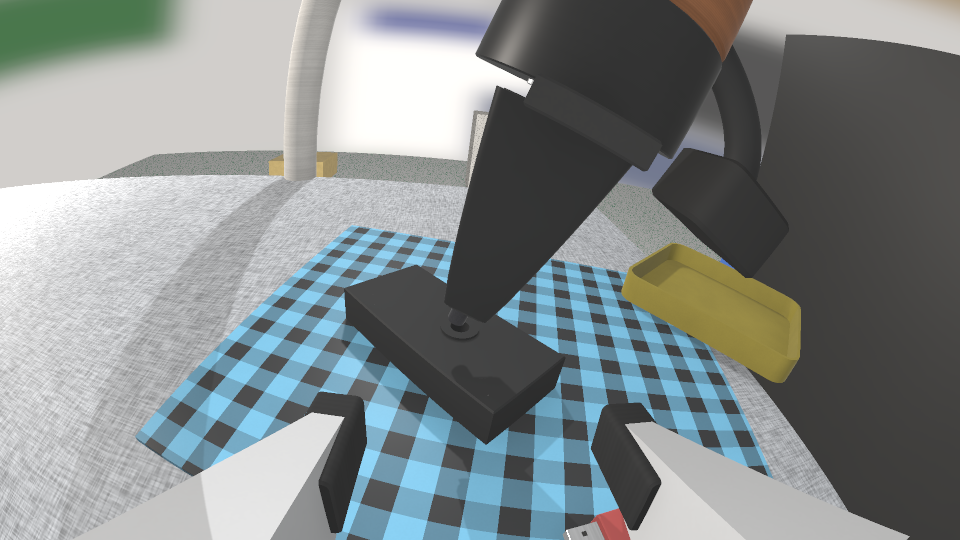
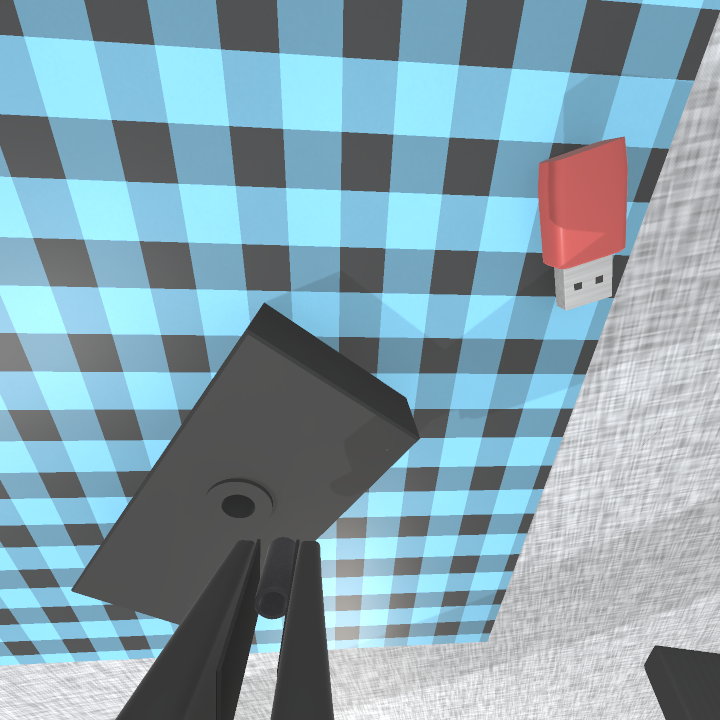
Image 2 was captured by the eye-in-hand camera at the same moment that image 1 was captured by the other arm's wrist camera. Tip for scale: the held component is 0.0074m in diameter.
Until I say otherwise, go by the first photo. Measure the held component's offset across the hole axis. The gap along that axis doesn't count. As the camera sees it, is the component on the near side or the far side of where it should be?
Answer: the near side

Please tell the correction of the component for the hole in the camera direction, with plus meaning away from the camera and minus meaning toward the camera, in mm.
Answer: +13.5 mm

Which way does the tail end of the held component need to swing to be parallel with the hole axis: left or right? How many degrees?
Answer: 17° left

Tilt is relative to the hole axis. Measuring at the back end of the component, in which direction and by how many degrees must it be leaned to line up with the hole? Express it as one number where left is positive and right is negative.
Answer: +17°

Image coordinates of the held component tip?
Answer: [456, 319]

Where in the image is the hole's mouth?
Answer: [460, 326]

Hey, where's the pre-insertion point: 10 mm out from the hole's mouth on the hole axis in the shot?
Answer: [462, 308]

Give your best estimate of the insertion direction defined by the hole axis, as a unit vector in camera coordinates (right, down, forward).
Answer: [-0.13, 0.88, 0.46]

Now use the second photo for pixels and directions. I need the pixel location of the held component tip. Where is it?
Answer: [283, 551]

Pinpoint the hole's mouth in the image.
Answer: [238, 506]

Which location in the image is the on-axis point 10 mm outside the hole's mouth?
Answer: [228, 539]

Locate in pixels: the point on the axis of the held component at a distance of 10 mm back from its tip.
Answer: [277, 582]

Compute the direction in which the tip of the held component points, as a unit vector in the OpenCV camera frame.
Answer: [-0.08, -0.17, 0.98]

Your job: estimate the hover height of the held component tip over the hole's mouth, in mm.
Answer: 13.2

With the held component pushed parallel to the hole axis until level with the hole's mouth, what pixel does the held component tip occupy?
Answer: [289, 507]

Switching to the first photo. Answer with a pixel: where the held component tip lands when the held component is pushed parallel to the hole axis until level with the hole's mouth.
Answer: [453, 343]
